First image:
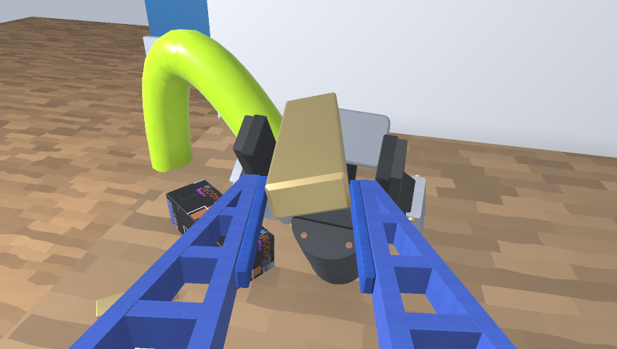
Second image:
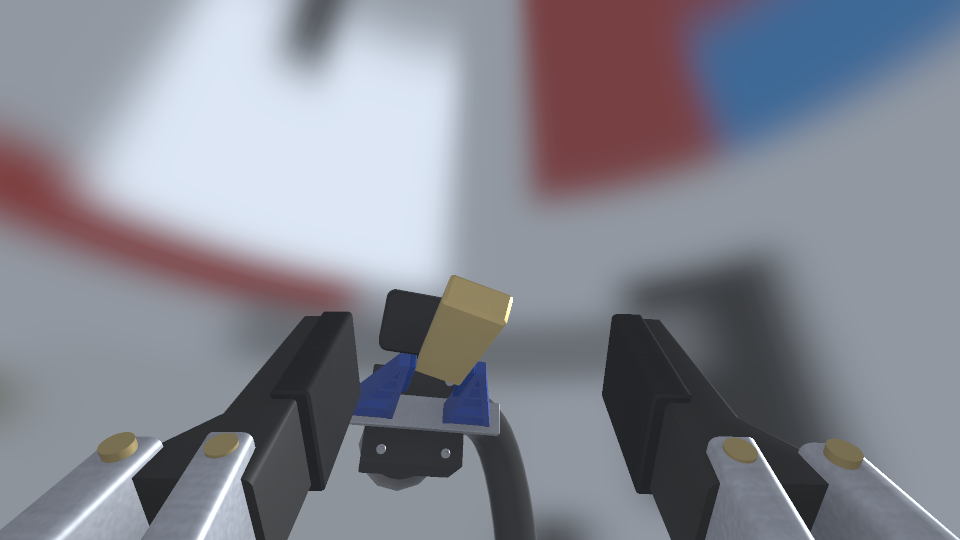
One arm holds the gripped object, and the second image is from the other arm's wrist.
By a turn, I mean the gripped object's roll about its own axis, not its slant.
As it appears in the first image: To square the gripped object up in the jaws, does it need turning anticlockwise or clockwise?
clockwise

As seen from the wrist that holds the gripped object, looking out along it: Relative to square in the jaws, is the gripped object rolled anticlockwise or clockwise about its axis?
anticlockwise

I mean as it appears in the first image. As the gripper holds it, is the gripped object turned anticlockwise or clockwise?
anticlockwise
